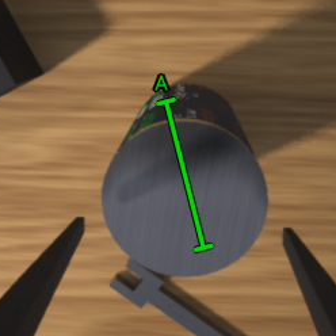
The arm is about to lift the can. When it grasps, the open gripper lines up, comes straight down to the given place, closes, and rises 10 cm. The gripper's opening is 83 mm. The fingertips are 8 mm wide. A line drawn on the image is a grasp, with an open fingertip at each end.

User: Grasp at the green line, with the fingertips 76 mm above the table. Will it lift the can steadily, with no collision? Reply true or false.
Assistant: true
